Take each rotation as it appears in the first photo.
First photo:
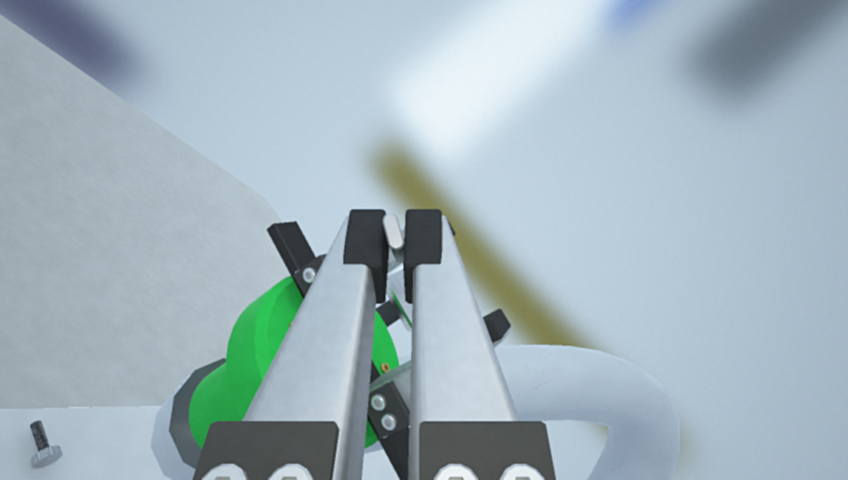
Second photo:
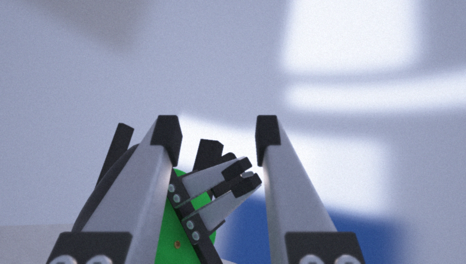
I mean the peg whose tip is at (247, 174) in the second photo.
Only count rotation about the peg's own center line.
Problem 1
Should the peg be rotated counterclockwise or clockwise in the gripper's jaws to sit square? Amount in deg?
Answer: clockwise, 15 degrees

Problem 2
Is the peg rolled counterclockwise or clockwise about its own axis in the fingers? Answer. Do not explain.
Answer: counterclockwise
